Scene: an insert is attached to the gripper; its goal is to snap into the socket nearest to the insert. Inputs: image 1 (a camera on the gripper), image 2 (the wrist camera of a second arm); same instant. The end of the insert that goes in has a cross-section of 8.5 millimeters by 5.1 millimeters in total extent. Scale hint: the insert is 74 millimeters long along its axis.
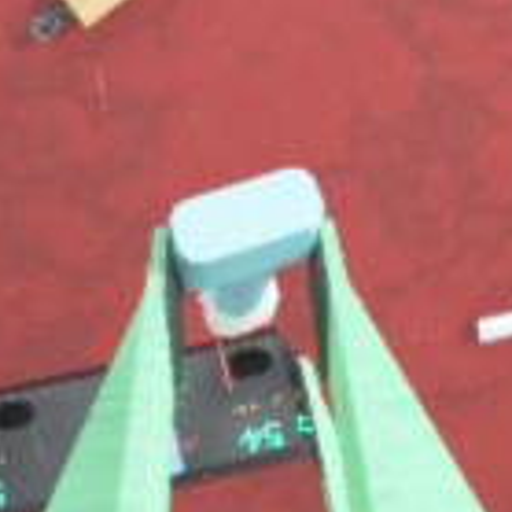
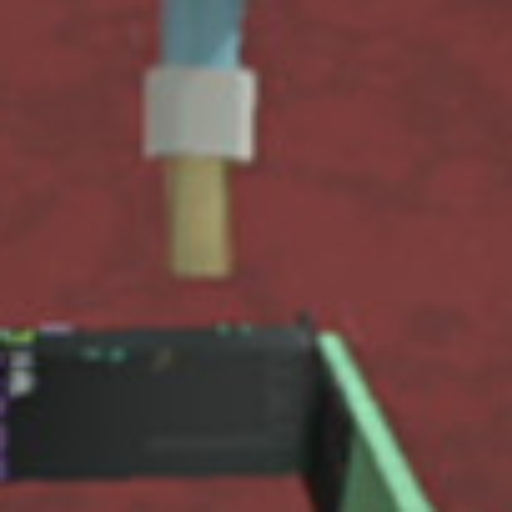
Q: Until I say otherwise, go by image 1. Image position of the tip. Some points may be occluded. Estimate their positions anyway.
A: (235, 323)

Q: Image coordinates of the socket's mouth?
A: (249, 362)

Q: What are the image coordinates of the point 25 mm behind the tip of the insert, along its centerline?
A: (238, 295)

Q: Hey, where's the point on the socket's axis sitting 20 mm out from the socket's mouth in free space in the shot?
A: (248, 345)

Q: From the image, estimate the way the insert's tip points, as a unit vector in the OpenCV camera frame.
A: [-0.05, 0.36, 0.93]

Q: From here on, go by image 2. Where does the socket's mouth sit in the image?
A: (213, 325)

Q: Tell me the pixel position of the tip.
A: (195, 275)

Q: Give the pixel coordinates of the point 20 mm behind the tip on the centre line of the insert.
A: (198, 125)

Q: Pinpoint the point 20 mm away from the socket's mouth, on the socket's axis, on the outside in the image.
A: (210, 168)

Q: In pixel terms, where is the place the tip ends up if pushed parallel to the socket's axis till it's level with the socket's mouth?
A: (196, 324)

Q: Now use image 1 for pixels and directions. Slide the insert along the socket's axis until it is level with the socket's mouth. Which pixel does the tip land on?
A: (236, 329)

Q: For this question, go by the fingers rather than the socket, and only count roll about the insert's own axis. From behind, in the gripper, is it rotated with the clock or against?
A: against

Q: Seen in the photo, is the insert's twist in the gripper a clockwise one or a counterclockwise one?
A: It's a counterclockwise twist.

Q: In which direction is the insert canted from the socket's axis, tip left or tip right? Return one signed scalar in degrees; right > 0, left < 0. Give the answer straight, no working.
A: -3

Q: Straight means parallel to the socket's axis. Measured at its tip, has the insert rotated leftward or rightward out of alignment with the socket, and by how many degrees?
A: Leftward, 3°

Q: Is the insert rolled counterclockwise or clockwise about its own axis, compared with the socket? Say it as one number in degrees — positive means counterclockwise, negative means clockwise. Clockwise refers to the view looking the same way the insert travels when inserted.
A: 6

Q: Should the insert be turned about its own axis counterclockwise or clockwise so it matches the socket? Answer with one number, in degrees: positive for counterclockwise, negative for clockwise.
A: -6

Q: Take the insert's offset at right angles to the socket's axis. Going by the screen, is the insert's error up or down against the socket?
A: The error is up on the screen.

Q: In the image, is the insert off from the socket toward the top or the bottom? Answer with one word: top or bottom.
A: top

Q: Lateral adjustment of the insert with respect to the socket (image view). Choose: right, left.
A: Right

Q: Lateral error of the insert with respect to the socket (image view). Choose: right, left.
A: Left

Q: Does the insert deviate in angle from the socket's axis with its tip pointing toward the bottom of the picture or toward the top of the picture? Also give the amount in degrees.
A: 1° down
